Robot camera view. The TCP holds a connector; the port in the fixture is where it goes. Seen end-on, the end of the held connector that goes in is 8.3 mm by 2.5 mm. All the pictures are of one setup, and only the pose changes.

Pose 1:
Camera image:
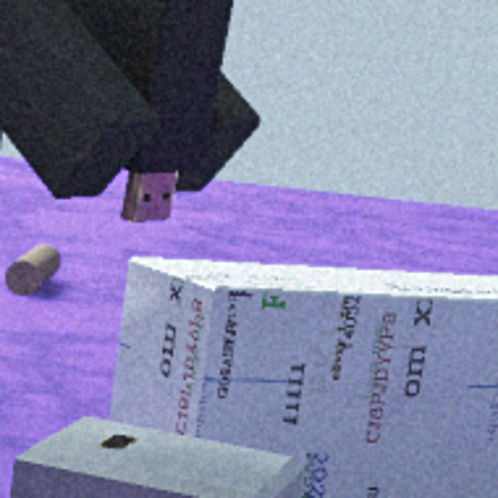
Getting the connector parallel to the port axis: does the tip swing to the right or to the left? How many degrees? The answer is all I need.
right, 3°
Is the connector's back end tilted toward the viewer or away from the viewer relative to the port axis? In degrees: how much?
toward, 6°
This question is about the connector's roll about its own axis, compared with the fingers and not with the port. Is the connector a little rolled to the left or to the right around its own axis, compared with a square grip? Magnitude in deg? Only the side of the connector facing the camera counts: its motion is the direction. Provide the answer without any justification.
left, 7°
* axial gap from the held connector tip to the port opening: 28.8 mm

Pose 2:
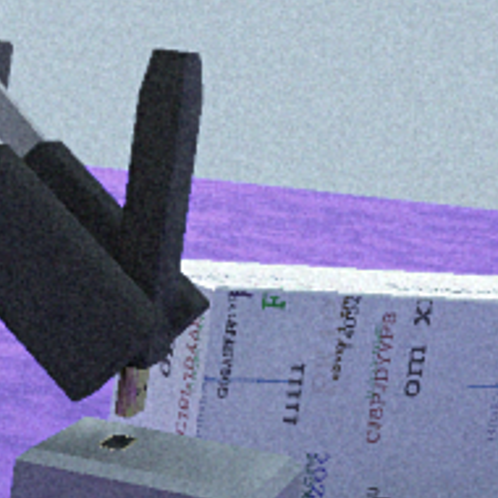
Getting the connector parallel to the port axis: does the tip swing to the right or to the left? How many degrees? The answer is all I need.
0°
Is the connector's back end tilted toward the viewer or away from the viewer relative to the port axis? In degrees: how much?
away, 1°
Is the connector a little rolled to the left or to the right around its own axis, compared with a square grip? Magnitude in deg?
0°
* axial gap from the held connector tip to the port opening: 2.8 mm

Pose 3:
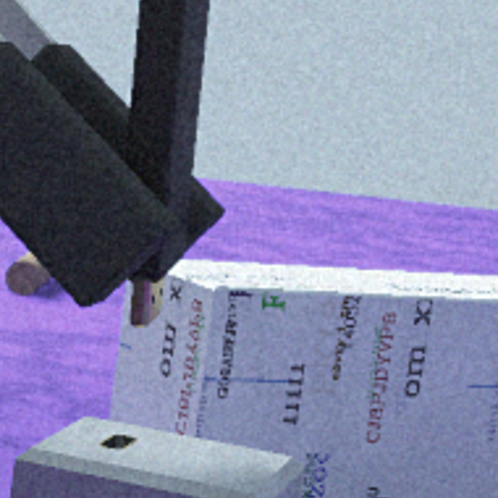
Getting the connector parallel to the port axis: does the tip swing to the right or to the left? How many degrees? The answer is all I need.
left, 2°
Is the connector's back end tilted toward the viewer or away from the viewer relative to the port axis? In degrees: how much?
toward, 10°
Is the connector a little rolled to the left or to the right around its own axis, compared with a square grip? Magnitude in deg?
0°
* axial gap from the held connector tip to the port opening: 16.4 mm

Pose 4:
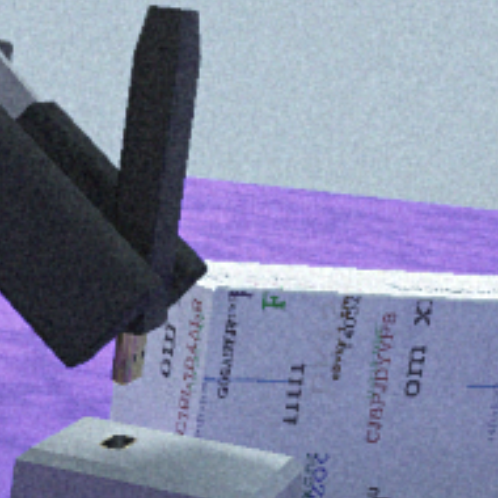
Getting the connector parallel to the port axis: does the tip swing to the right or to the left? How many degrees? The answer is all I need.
0°
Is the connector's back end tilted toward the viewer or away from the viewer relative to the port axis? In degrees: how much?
0°
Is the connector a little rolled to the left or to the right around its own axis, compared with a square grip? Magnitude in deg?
0°
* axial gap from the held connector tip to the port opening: 8.2 mm

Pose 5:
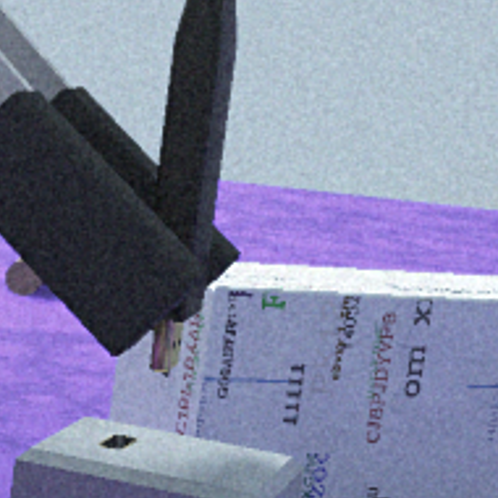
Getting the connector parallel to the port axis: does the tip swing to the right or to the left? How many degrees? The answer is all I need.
0°
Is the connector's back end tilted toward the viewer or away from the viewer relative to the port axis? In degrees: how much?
0°
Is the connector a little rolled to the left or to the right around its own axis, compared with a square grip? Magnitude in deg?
0°
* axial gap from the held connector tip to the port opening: 10.8 mm

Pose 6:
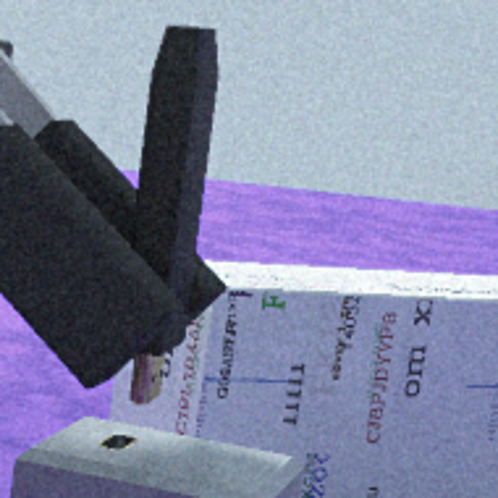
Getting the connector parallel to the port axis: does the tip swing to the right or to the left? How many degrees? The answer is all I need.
0°
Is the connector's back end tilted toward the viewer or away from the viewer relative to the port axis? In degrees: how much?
toward, 1°
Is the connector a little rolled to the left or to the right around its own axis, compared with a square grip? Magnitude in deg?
0°
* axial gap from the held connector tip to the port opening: 6.1 mm

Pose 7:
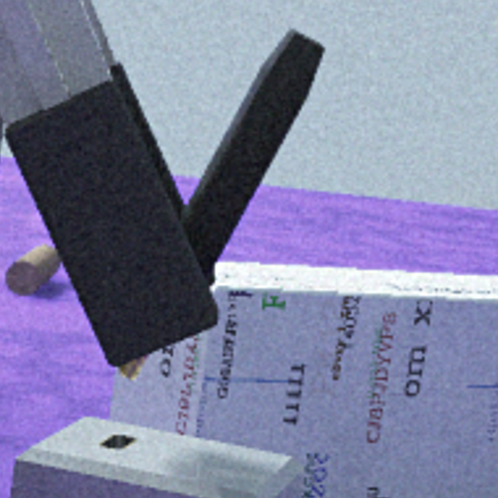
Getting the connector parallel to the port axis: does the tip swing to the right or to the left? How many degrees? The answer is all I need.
right, 20°
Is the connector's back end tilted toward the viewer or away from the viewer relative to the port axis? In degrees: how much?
toward, 3°
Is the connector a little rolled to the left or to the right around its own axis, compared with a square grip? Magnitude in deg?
0°
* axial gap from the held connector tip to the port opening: 9.5 mm

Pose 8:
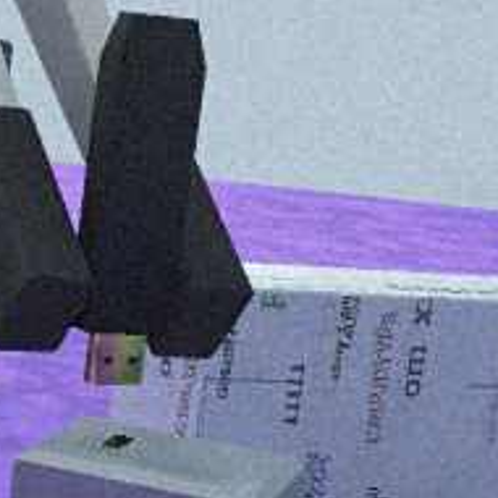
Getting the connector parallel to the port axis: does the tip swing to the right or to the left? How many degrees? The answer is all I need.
0°
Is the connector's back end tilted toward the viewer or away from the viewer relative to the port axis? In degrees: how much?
0°
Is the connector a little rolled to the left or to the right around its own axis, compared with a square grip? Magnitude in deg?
right, 3°
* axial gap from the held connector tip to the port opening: 7.1 mm
